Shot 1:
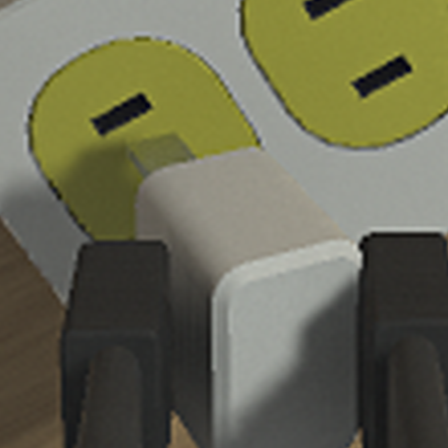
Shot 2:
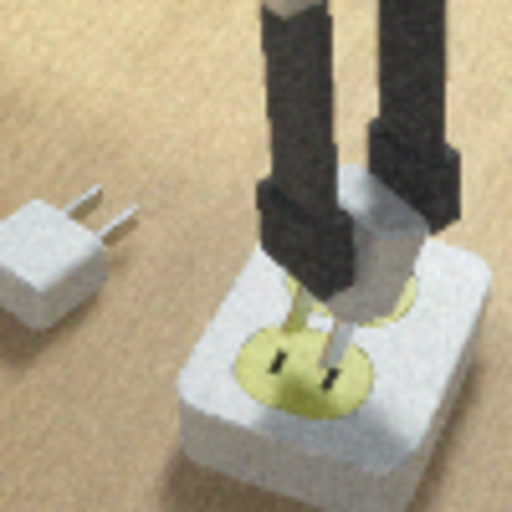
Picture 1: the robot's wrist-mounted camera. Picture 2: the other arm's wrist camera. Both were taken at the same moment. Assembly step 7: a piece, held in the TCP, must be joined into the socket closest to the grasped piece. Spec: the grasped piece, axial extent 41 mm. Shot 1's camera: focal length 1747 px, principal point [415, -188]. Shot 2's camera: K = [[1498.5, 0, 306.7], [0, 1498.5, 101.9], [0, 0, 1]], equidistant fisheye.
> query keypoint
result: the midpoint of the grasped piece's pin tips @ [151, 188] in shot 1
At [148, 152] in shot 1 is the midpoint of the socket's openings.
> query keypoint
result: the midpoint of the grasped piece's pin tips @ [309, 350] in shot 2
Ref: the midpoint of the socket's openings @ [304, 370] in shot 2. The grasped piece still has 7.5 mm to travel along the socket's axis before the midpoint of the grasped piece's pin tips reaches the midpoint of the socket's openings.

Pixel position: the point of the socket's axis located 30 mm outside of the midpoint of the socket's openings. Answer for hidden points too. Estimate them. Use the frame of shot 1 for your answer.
[144, 286]
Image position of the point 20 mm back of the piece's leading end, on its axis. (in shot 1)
[213, 268]
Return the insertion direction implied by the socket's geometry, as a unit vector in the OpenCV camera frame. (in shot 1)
[-0.13, -0.30, 0.94]
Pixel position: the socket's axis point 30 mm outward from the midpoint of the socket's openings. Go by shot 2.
[309, 280]
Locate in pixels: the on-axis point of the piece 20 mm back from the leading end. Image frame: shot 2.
[338, 278]
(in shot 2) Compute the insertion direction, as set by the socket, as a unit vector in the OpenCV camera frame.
[-0.04, 0.77, 0.64]
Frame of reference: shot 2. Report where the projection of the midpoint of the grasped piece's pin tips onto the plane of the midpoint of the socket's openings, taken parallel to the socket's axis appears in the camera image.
[307, 372]
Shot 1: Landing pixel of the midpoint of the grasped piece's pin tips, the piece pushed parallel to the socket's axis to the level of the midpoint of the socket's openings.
[151, 158]
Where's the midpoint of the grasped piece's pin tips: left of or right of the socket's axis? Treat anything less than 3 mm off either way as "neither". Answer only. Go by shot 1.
neither
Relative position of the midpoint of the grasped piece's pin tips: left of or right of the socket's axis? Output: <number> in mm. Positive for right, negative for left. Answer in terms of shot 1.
0.4
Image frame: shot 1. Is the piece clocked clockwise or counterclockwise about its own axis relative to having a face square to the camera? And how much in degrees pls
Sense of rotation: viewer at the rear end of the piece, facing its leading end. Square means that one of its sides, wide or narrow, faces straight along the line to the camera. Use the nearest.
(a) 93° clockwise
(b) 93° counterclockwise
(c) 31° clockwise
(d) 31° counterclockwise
c
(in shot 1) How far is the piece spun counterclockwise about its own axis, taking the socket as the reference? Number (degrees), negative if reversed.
-29
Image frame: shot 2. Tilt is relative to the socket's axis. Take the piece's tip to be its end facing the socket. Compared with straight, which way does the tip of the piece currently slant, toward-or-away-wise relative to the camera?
Toward the camera
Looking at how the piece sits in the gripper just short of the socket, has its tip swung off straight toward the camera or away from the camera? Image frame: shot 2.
Its tip has swung 15° toward the camera.
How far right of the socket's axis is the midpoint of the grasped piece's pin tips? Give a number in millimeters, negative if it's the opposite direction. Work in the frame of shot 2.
0.8
